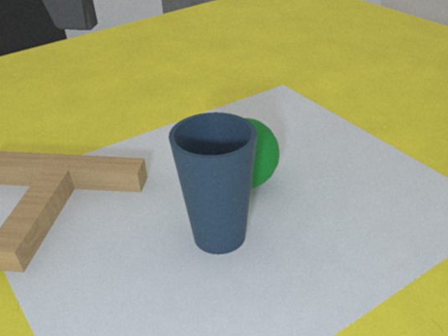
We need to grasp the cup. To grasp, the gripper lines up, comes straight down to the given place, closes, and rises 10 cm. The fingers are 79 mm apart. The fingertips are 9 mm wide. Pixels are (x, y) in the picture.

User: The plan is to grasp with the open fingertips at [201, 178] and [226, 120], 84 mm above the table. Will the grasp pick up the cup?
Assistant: Yes.
